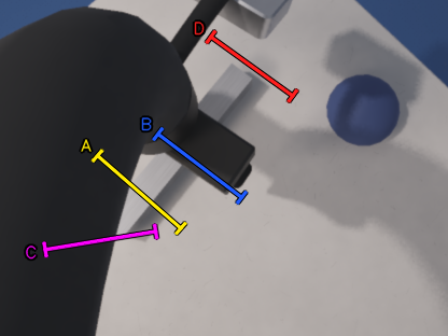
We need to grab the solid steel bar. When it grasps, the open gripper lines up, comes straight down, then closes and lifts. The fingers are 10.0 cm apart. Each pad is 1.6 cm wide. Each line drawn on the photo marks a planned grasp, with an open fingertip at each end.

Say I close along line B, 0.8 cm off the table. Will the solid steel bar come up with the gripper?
Yes.
